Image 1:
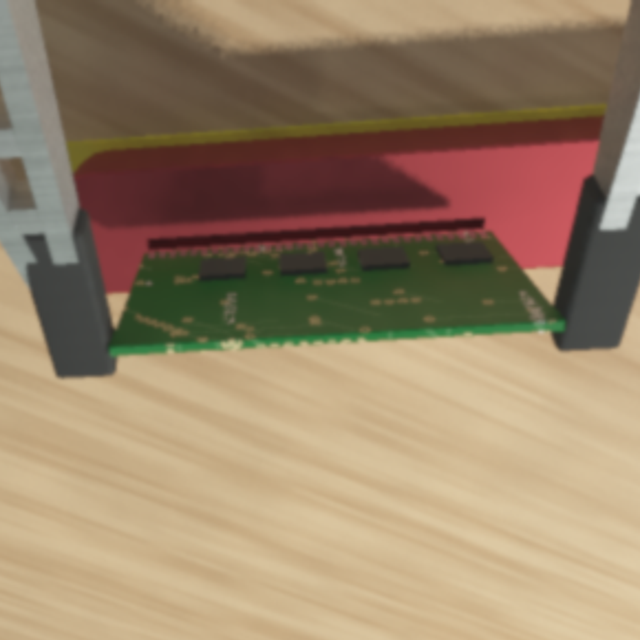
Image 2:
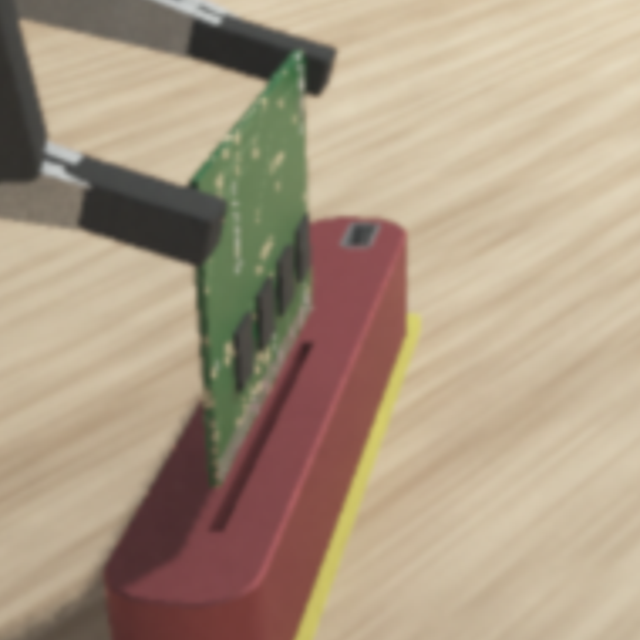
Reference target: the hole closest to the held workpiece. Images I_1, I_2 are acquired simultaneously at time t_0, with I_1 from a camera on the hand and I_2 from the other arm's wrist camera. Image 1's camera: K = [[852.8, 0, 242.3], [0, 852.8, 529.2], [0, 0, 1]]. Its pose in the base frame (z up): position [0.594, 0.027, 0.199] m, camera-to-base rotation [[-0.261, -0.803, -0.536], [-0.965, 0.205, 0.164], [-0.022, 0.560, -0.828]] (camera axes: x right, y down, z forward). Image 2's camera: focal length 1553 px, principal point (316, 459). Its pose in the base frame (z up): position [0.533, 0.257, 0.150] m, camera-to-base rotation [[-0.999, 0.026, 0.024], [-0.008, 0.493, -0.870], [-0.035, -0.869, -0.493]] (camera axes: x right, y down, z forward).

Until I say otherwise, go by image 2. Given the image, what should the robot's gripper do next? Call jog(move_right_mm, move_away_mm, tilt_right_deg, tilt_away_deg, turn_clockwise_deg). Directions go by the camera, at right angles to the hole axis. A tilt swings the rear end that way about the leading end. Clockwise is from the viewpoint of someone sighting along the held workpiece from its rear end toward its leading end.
jog(-0.3, 0.0, 0, 0, 0)
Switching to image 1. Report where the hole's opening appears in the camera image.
(314, 234)
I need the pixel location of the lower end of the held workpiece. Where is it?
(316, 245)
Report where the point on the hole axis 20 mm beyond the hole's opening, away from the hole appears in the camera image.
(319, 264)
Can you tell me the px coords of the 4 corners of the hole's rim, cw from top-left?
(148, 238), (482, 217), (481, 229), (150, 250)
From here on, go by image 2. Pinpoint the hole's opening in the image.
(266, 426)
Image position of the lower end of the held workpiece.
(266, 388)
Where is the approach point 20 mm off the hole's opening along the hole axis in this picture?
(260, 316)
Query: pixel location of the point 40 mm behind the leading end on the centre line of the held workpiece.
(254, 152)
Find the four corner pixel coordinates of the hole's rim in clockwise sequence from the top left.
(301, 342), (313, 343), (223, 531), (208, 529)
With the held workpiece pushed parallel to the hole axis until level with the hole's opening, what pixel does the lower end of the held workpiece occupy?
(268, 426)
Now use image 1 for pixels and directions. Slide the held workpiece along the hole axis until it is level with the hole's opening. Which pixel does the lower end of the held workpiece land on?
(314, 235)
